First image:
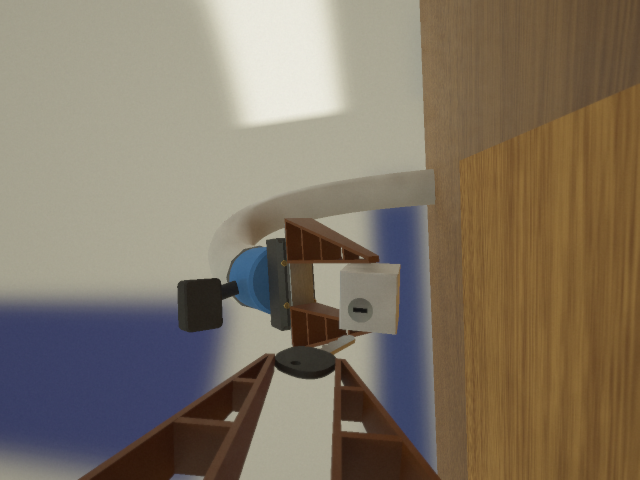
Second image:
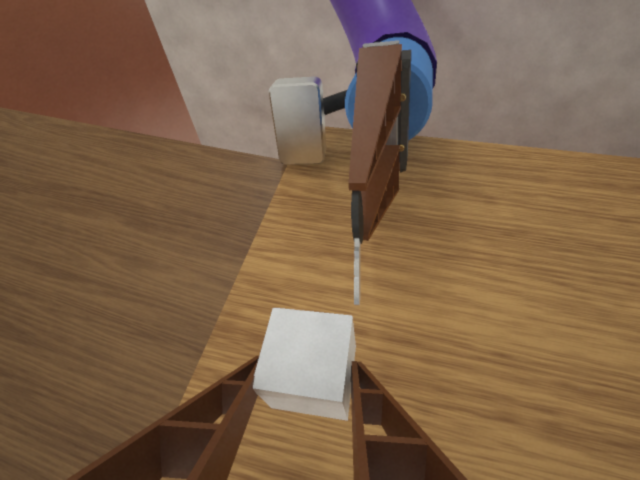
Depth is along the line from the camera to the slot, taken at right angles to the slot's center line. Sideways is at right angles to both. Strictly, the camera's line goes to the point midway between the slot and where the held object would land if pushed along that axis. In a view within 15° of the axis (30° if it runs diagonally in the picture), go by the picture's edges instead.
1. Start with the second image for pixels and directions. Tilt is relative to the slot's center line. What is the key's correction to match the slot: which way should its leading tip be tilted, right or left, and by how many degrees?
Left, 7 degrees
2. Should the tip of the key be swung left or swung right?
It should be swung left.
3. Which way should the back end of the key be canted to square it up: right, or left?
It should be canted right.
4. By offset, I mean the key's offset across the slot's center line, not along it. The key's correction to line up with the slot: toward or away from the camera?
Away
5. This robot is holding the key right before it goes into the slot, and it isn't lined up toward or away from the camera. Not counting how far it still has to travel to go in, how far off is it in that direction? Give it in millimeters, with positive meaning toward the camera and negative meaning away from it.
+4.5 mm
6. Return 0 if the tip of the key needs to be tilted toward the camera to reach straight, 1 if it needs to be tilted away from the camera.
0
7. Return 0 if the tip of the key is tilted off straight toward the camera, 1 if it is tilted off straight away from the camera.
1
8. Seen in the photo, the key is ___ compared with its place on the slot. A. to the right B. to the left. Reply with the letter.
A
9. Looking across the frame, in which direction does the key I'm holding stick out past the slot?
To the right.
